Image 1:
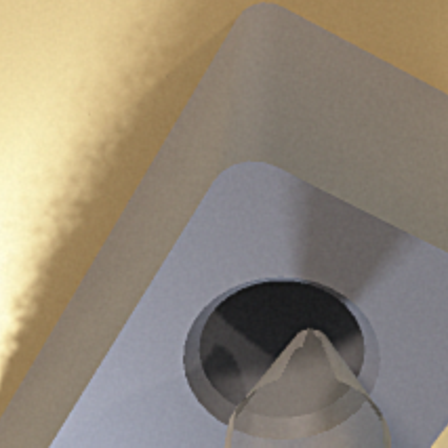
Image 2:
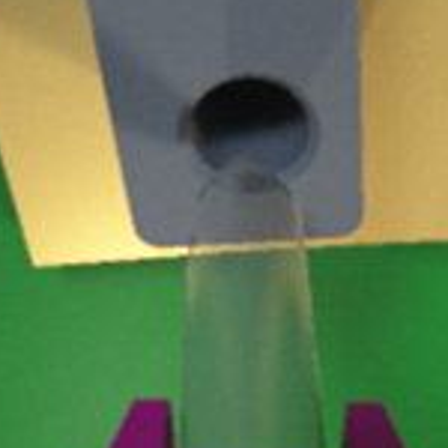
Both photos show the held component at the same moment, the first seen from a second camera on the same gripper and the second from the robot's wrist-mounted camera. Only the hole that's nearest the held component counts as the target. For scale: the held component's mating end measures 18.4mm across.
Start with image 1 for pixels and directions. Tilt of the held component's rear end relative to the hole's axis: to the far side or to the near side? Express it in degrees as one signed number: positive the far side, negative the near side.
-1
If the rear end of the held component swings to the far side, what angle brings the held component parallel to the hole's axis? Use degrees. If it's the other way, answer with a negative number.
1
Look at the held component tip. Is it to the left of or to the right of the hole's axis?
right
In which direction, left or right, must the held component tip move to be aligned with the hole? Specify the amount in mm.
3.8 mm left
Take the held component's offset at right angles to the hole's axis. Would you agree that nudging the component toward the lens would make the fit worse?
Yes
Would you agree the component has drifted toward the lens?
Yes
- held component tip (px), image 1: (311, 344)
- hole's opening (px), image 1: (281, 360)
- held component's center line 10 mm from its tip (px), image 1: (309, 402)
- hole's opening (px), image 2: (248, 135)
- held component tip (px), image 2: (243, 165)
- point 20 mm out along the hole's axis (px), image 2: (246, 198)
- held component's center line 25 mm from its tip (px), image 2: (246, 249)
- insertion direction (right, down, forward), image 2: [0.00, -0.73, 0.68]
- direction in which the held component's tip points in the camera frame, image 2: [-0.04, -0.73, 0.68]
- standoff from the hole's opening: 1.6 mm
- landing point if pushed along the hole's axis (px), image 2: (243, 160)
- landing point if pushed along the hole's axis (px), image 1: (310, 336)
